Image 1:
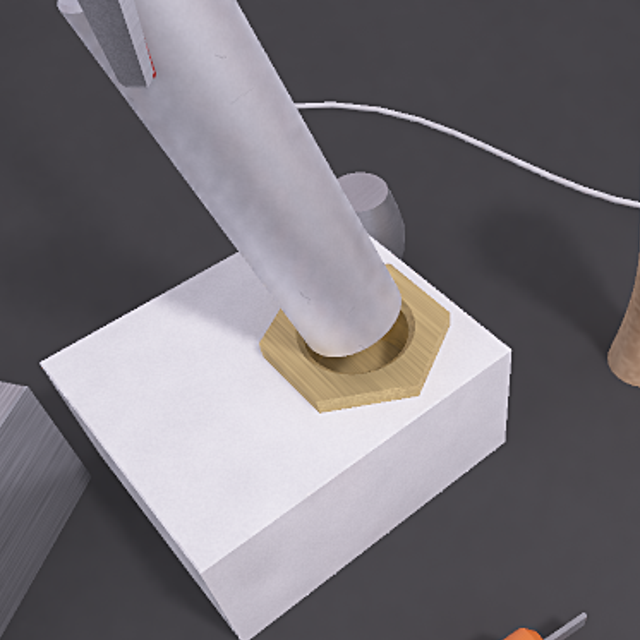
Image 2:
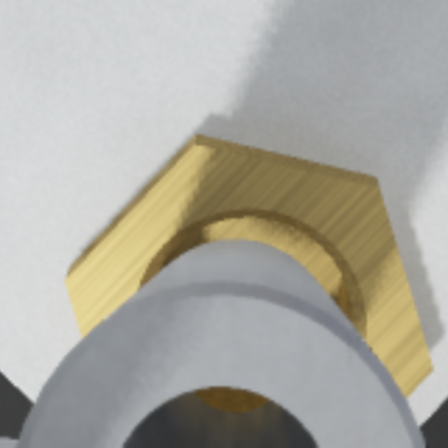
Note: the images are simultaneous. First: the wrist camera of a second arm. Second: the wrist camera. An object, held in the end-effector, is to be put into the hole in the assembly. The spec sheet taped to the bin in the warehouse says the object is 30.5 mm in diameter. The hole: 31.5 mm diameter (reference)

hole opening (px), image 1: (355,327)
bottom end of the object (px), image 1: (352,315)
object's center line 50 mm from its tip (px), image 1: (263,179)
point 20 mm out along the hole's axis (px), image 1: (347,279)
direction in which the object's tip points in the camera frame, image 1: [0.35, 0.57, 0.75]
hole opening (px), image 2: (249,325)
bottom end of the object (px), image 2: (235,350)
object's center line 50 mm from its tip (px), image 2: (231,401)
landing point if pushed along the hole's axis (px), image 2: (235,327)
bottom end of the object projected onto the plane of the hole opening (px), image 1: (355,332)
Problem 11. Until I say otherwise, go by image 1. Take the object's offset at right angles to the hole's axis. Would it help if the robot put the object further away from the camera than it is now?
Yes
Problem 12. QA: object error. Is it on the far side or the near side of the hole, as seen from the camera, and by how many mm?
Near side, 2.0 mm
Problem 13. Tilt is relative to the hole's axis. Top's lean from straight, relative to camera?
4.7° away from the camera.
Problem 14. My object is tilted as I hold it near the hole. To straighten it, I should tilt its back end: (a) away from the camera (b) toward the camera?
b
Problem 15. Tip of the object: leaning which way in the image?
Right
